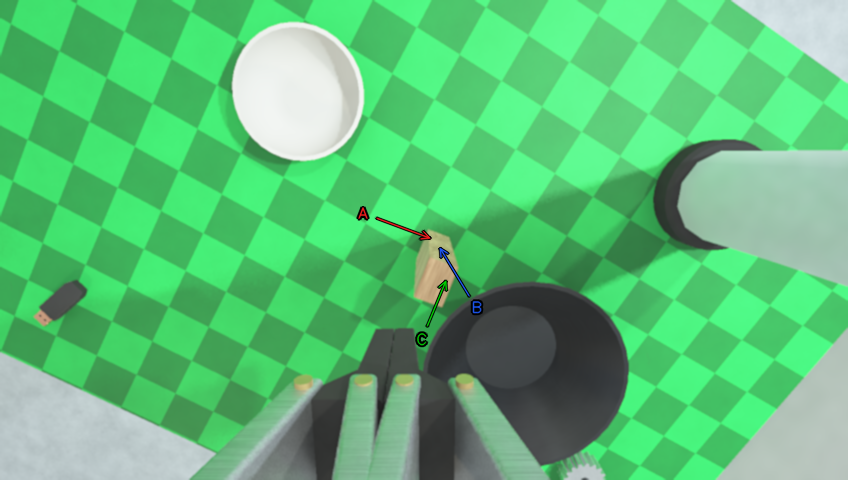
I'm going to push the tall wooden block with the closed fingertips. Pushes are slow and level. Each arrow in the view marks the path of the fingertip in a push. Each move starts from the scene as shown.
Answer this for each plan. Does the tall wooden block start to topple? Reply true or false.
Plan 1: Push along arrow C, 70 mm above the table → true
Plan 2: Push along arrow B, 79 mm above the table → true
